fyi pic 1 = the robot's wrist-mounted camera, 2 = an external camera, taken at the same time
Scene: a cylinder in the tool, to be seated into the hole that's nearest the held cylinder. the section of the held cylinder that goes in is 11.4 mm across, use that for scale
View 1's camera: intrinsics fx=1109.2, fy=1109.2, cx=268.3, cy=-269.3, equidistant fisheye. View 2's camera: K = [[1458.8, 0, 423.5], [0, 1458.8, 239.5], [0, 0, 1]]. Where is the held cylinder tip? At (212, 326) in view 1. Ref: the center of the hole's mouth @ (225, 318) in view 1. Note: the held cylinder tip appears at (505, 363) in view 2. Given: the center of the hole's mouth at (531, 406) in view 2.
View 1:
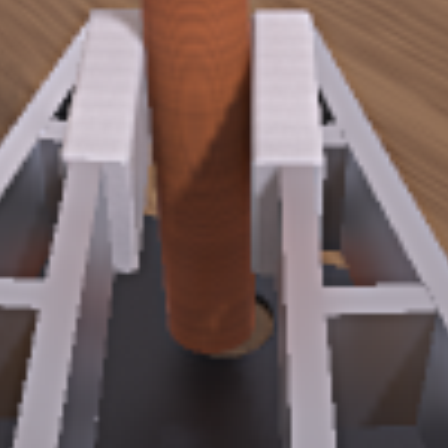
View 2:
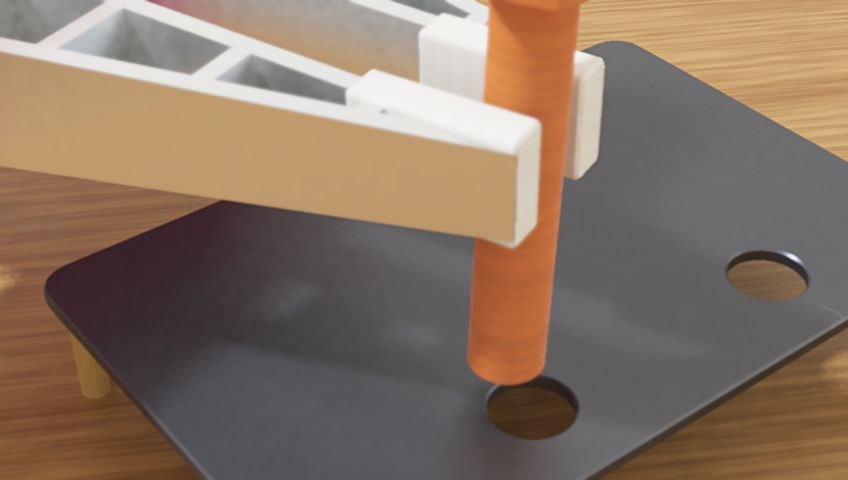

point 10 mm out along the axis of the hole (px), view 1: (224, 271)
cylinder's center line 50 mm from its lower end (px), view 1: (195, 15)
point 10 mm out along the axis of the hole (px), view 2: (534, 355)
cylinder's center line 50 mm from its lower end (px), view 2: (529, 69)
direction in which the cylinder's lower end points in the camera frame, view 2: [-0.03, 0.80, 0.60]
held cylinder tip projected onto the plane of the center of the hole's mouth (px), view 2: (504, 386)
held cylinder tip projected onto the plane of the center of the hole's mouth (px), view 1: (212, 347)
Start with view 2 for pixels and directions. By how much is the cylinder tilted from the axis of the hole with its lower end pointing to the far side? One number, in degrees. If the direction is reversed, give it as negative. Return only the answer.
0
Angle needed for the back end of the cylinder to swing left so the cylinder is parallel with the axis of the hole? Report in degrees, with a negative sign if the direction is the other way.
2
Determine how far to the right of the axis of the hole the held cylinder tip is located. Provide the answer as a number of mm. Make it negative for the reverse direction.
-4.1
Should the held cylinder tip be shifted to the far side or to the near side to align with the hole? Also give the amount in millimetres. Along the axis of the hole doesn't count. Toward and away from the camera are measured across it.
near side, 3.9 mm
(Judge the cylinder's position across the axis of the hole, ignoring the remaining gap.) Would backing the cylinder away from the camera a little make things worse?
Yes
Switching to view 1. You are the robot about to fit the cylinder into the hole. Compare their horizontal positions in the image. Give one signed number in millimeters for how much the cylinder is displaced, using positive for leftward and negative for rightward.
+1.8 mm
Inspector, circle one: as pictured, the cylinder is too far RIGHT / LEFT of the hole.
Left
